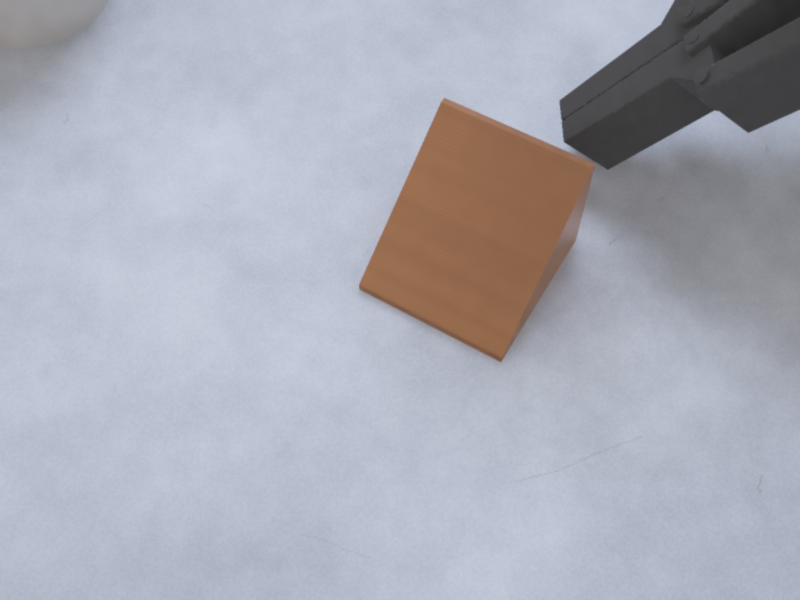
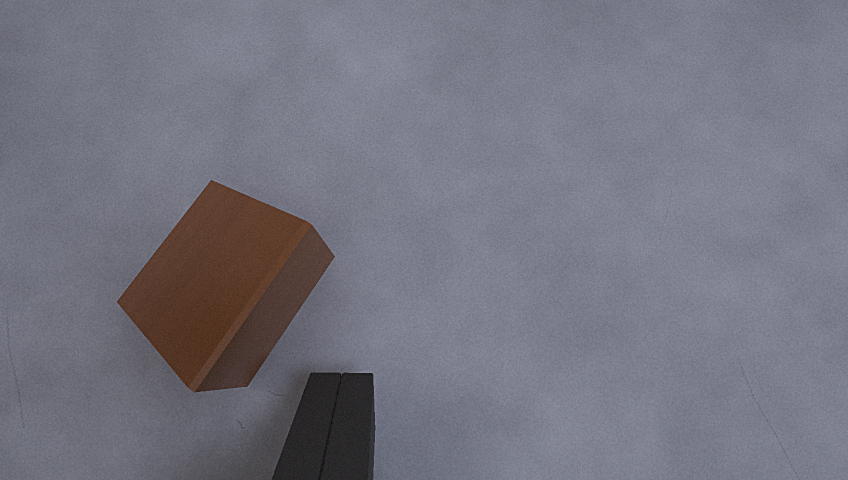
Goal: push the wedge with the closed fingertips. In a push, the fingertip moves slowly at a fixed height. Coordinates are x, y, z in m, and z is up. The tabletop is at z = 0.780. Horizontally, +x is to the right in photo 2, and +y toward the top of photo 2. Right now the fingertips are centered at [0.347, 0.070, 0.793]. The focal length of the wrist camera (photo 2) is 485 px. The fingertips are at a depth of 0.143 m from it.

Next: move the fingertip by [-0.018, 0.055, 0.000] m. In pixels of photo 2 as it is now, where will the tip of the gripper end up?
[295, 221]

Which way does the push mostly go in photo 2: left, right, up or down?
up

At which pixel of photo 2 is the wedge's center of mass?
[233, 283]

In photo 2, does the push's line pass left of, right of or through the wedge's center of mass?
Right of it

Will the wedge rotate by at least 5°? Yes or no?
Yes
